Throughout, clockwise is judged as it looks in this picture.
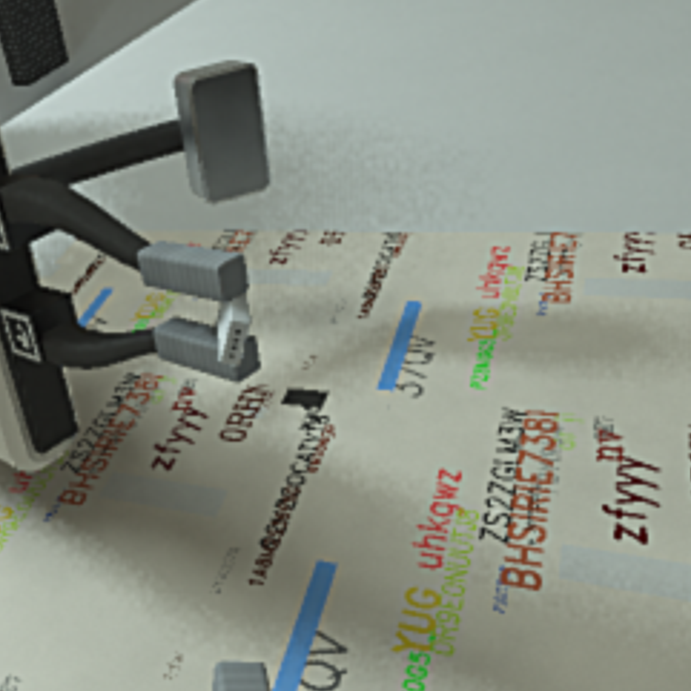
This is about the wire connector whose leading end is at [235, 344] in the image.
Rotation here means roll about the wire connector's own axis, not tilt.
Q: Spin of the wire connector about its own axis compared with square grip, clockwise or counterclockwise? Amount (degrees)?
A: clockwise, 21 deg
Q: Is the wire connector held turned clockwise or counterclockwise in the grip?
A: clockwise
